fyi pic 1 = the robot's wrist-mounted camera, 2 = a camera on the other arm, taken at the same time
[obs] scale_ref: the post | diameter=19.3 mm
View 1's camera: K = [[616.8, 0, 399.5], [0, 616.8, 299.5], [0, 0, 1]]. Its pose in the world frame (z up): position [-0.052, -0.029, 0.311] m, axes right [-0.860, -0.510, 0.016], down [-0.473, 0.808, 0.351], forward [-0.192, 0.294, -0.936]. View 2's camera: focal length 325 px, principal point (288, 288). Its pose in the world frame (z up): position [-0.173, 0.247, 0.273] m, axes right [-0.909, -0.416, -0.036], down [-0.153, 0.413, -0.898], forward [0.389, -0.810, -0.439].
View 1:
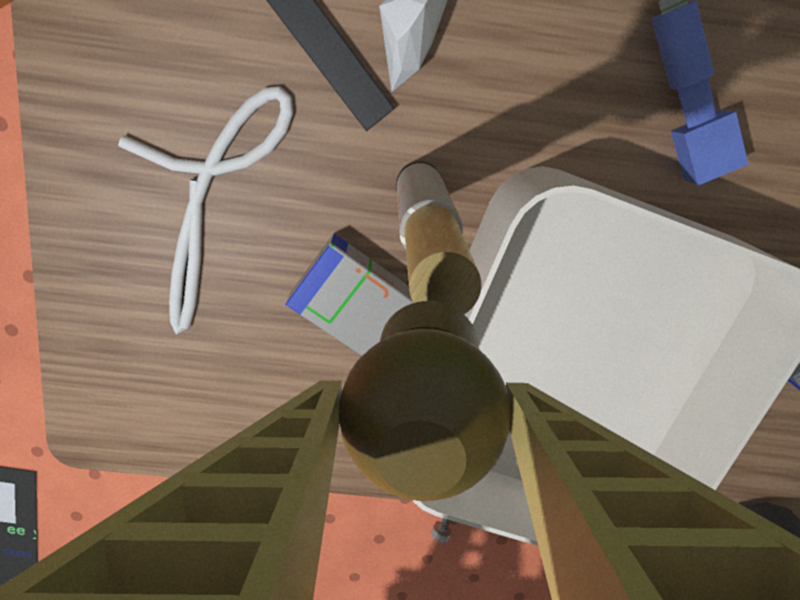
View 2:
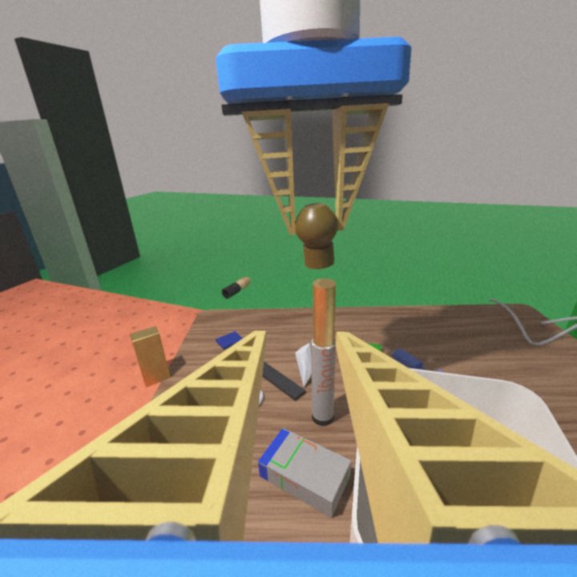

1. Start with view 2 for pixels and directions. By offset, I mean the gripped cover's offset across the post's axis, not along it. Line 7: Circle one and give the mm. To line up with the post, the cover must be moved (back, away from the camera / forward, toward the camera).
Back, away from the camera, 8.5 mm

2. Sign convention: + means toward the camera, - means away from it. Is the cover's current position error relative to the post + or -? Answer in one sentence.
The error is +.

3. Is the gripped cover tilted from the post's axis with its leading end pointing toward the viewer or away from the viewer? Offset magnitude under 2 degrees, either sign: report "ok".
ok

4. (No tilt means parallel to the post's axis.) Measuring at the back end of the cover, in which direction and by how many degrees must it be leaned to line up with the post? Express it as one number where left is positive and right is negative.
-5°

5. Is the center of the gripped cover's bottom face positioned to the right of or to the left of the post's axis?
left

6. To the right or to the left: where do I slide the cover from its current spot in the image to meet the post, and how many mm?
To the right, 3.9 mm
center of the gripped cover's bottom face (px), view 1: (429, 346)
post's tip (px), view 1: (445, 286)
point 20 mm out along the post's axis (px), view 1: (452, 314)
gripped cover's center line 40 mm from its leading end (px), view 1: (422, 441)
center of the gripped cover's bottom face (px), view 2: (319, 263)
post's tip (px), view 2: (324, 283)
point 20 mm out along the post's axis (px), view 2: (324, 261)
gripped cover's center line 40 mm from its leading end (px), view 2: (315, 213)
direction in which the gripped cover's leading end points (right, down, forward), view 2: [0.13, 0.89, 0.44]
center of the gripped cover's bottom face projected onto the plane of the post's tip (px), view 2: (319, 287)
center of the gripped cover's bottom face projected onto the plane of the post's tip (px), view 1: (424, 313)
